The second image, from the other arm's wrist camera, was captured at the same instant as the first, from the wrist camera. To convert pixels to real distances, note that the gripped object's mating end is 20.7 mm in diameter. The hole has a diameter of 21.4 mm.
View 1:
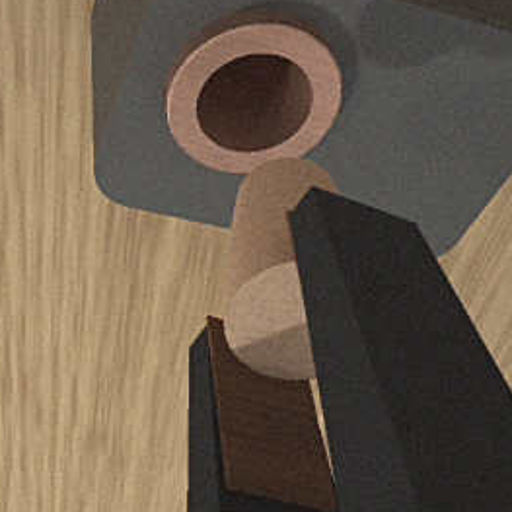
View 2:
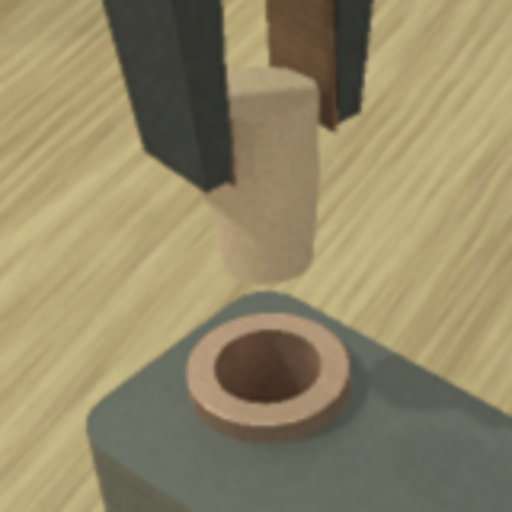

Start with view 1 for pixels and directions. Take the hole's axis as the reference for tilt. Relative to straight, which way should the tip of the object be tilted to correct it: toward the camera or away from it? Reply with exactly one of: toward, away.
toward

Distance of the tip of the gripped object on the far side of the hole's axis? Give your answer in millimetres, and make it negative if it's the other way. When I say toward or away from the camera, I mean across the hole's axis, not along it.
0.7

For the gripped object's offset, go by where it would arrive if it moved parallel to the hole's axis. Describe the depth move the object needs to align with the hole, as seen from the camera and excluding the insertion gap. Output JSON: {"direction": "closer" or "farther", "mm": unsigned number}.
{"direction": "closer", "mm": 0.7}

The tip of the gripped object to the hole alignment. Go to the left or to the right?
Left

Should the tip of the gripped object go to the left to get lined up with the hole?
Yes
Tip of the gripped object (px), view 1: [286, 200]
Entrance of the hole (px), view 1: [254, 105]
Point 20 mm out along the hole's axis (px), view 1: [269, 174]
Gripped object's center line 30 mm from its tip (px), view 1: [302, 317]
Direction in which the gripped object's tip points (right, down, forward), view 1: [0.07, -0.67, 0.74]
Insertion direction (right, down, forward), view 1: [-0.02, -0.76, 0.65]
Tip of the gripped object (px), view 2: [268, 261]
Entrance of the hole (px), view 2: [267, 365]
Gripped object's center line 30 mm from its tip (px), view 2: [252, 101]
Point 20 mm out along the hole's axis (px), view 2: [261, 286]
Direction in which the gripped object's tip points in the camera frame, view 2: [0.04, 0.75, 0.66]
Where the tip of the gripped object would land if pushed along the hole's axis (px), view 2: [276, 369]
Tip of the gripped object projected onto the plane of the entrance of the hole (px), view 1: [264, 105]
